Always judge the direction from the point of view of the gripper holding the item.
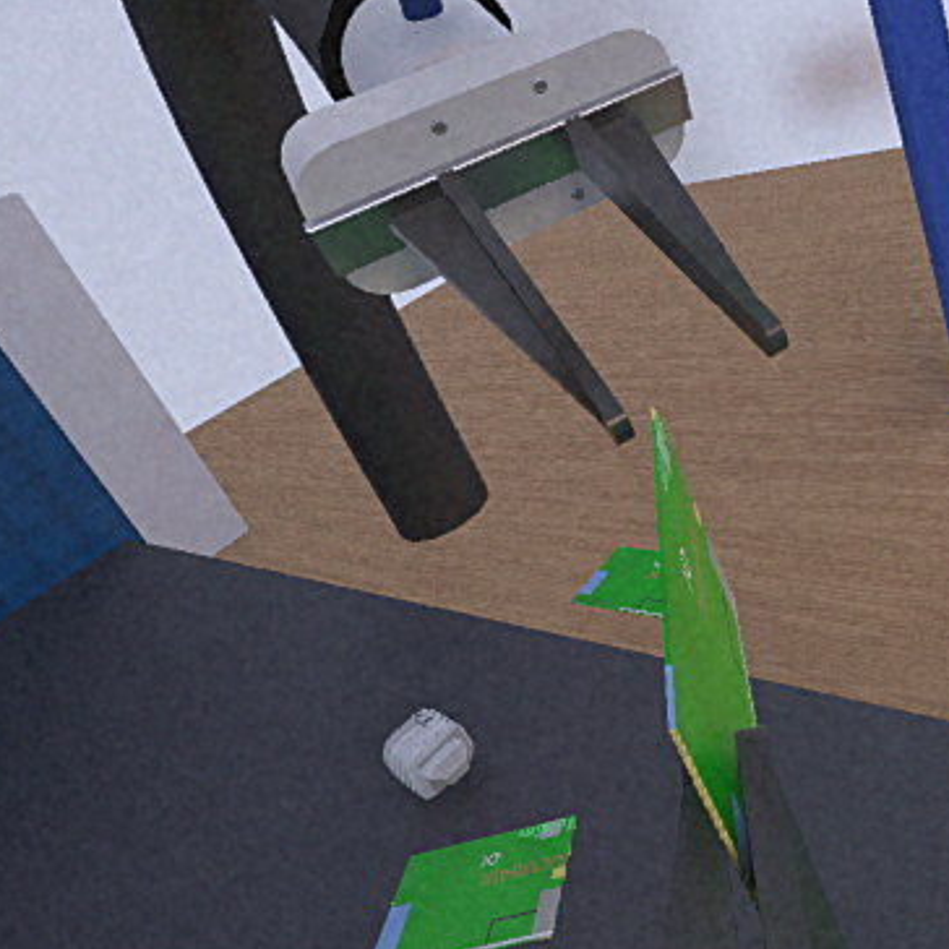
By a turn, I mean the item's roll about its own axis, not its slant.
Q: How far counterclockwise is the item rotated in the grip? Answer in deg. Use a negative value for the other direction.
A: 13
